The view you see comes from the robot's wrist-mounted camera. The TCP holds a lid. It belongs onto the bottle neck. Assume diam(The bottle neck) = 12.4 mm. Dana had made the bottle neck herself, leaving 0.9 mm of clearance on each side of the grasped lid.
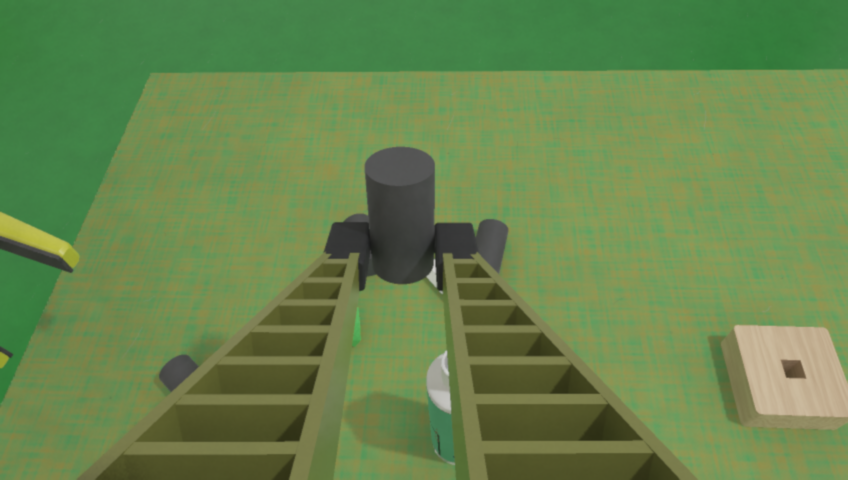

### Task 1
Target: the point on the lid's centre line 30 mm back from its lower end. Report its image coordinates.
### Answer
[400, 171]
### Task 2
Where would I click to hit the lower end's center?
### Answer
[403, 263]
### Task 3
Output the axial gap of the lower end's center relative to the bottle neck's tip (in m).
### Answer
0.0548 m
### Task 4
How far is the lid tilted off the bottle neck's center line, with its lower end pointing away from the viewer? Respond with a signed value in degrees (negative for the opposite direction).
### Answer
-15
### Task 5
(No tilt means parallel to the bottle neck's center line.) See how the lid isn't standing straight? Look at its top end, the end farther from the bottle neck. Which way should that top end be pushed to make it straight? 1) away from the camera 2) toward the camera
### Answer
2
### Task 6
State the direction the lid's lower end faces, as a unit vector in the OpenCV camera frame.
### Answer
[0.00, 0.76, 0.65]
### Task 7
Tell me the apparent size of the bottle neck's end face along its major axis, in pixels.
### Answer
36 px
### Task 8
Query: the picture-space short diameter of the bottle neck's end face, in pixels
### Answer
34 px
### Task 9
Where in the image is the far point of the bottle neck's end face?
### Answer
[457, 345]
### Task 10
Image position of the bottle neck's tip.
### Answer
[459, 362]
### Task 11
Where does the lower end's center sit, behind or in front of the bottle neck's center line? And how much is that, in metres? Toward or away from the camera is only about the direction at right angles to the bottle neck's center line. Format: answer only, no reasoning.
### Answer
behind, 0.0060 m
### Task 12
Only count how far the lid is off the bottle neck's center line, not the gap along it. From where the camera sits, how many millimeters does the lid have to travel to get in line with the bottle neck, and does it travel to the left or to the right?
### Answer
15.3 mm, to the right
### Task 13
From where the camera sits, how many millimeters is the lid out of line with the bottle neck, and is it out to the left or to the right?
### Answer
15.3 mm, to the left
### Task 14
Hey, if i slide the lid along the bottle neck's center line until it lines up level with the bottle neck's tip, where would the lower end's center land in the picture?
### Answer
[413, 348]
